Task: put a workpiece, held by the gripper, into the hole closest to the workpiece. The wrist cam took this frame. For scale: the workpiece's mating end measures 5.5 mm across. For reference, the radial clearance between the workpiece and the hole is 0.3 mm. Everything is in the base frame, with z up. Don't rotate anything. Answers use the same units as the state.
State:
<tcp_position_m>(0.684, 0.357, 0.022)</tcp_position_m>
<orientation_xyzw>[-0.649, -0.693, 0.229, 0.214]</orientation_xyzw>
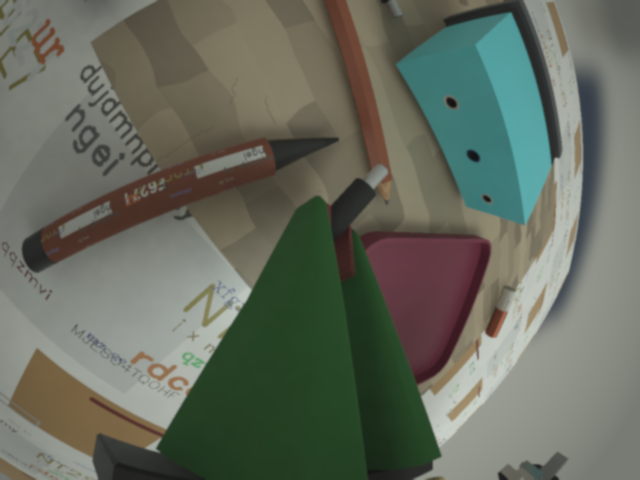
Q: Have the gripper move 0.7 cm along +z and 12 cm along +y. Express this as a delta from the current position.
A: (0.000, 0.120, 0.007)
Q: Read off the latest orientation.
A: [-0.649, -0.693, 0.229, 0.214]
